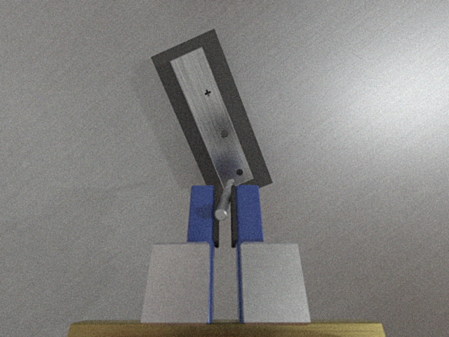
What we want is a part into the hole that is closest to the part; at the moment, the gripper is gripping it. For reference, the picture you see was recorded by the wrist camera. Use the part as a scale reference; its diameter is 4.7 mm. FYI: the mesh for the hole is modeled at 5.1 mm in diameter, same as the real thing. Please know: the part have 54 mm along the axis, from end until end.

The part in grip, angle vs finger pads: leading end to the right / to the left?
Right
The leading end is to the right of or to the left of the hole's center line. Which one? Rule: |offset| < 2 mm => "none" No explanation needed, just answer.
Left
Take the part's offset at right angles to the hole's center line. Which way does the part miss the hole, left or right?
left
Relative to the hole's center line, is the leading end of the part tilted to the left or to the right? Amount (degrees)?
Right, 6.0°
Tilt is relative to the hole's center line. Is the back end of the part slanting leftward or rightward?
It slants leftward.
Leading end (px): (231, 181)
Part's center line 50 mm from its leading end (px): (221, 211)
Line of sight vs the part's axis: 14.9°
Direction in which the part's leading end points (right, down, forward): [0.11, -0.18, 0.98]
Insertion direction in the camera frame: [0.00, -0.17, 0.98]
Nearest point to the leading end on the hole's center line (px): (242, 181)
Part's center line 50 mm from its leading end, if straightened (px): (234, 210)
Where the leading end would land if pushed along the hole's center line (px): (230, 172)
